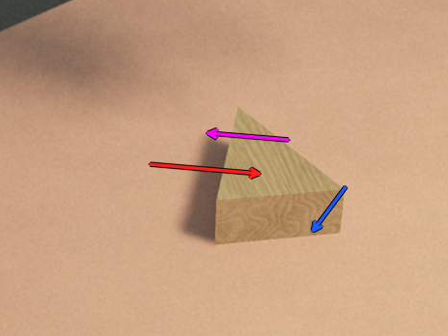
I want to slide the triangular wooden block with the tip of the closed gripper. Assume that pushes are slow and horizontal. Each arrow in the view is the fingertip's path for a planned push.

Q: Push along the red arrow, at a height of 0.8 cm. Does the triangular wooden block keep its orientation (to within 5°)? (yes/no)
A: no

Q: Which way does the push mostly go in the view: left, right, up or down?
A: right
